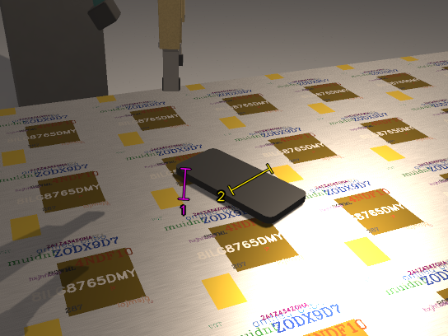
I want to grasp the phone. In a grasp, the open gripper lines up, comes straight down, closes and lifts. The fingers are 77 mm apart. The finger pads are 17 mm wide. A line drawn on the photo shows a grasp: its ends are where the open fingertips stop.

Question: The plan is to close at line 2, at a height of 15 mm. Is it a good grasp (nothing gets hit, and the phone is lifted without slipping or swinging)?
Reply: No.
